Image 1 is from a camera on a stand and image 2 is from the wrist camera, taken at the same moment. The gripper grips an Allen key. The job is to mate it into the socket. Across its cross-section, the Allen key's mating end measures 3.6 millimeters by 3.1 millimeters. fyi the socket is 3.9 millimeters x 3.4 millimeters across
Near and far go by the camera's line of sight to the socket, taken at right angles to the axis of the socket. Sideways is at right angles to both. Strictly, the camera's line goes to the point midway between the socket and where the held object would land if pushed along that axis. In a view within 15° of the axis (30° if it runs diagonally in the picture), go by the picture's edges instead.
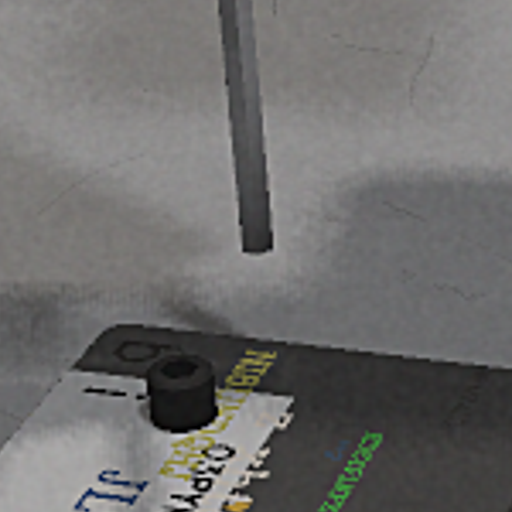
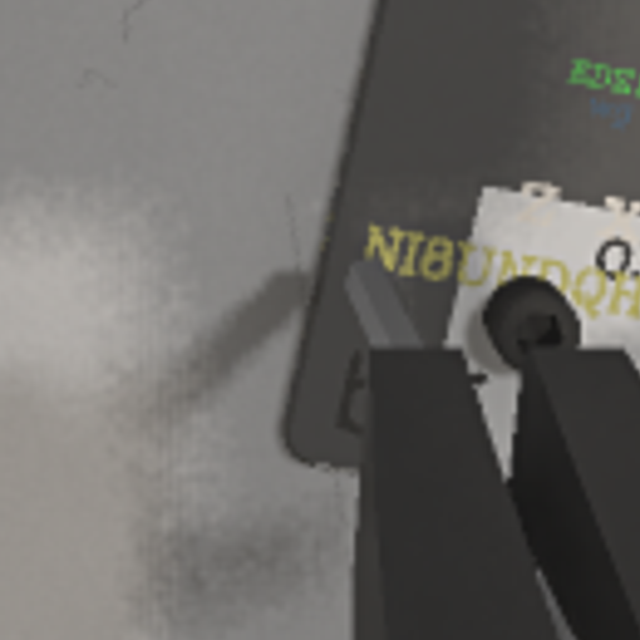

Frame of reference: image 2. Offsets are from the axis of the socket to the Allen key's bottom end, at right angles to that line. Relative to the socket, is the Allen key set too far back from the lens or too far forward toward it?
Too far forward toward the lens, 12 mm.
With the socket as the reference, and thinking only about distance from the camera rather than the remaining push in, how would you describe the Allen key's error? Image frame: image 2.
Closer to the camera than the target
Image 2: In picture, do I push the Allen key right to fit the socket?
Yes
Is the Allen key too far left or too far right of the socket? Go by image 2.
left
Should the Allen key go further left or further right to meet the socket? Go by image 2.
right
